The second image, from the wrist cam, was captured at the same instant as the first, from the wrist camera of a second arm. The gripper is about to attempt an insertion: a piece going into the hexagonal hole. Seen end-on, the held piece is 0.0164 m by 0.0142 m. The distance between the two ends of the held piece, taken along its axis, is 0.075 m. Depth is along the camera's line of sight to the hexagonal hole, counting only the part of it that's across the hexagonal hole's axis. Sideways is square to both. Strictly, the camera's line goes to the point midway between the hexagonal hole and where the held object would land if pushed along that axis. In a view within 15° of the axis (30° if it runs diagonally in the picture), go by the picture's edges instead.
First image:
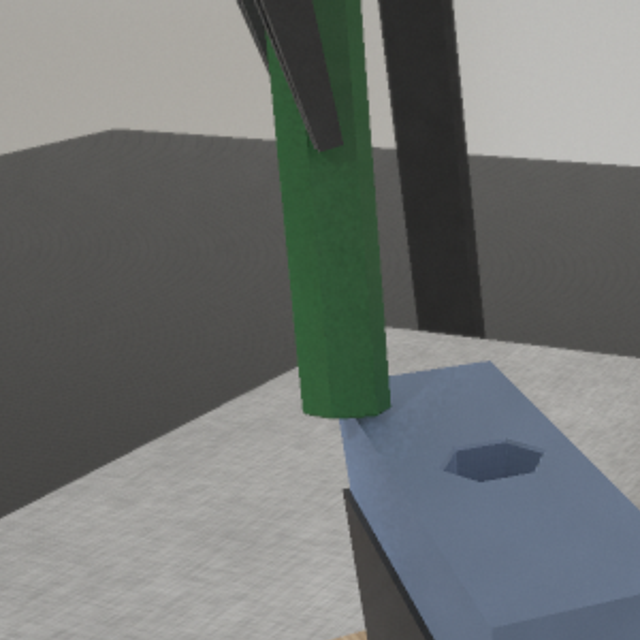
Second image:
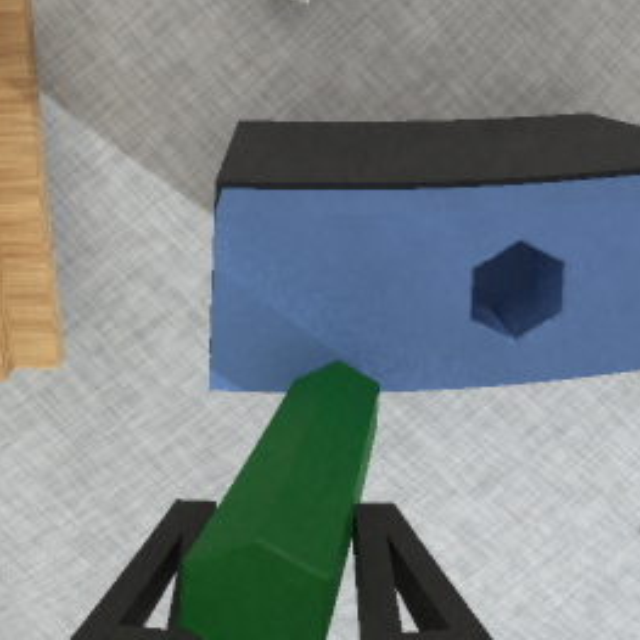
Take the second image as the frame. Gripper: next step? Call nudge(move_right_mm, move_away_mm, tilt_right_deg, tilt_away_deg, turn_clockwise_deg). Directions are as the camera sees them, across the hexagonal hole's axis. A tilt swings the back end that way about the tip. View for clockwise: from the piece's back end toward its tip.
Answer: nudge(35.4, -4.0, 6, 9, 0)
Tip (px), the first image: (347, 412)
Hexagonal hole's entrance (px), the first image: (493, 459)
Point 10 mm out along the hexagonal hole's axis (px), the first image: (488, 405)
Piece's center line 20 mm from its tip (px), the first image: (338, 303)
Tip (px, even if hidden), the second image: (335, 403)
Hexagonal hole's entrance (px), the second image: (518, 291)
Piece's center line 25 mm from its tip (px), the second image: (317, 450)
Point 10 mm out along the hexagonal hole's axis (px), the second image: (533, 307)
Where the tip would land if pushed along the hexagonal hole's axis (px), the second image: (335, 399)
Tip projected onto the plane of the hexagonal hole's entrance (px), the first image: (348, 420)
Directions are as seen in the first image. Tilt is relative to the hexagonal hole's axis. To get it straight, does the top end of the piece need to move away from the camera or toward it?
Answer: Toward
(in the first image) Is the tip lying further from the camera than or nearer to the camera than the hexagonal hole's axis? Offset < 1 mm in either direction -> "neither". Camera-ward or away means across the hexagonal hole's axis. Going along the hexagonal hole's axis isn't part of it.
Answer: Further
